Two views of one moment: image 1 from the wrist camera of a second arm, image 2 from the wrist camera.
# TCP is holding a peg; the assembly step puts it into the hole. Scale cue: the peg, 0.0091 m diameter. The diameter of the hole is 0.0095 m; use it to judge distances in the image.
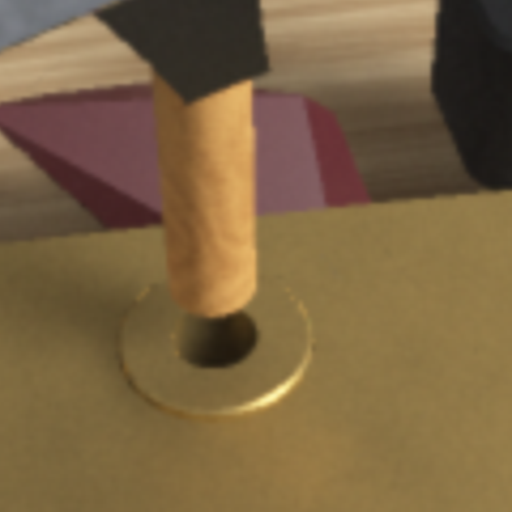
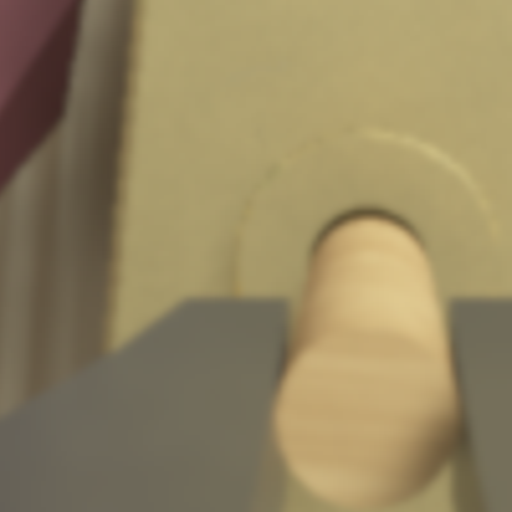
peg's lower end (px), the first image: (212, 284)
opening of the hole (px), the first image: (214, 336)
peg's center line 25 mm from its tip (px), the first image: (203, 102)
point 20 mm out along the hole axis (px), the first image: (208, 205)
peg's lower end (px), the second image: (368, 281)
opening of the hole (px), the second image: (367, 266)
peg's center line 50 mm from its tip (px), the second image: (368, 414)
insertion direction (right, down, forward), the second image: [0.00, 0.01, 1.00]
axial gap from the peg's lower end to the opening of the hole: 8.5 mm
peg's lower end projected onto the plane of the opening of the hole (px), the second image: (368, 266)
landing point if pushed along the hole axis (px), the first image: (214, 336)

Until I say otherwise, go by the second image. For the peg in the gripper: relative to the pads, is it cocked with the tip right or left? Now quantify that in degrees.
0.0 degrees

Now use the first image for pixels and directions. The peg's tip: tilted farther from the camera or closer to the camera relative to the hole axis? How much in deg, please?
0.0 degrees

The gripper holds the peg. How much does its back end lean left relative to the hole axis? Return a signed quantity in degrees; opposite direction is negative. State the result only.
0.0

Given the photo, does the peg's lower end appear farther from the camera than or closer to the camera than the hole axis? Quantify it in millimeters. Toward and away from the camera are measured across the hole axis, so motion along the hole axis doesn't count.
closer, 0.1 mm
